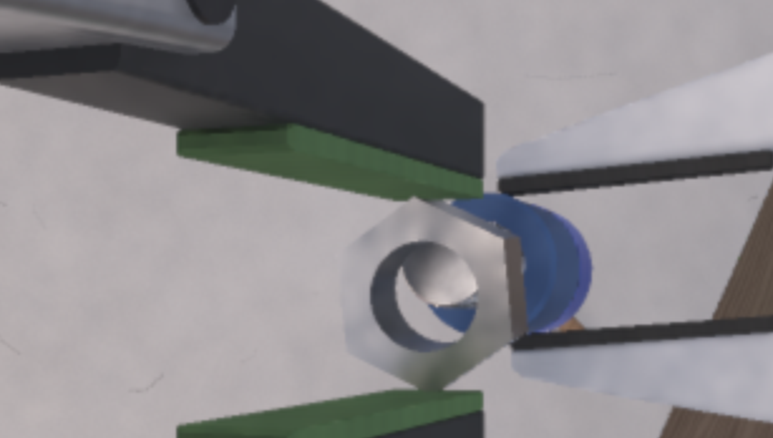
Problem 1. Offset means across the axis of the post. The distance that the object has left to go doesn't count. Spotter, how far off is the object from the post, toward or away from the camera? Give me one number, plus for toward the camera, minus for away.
+0.7 mm
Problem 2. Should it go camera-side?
No.
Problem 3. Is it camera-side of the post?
Yes.
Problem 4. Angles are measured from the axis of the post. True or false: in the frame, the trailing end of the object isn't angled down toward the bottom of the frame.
False
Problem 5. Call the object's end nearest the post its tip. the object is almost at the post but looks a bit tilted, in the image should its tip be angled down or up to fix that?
its tip should be angled down.
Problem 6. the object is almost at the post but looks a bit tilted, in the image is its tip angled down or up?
its tip is angled up.
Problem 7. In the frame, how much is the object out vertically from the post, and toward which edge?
3.1 mm, toward the bottom edge
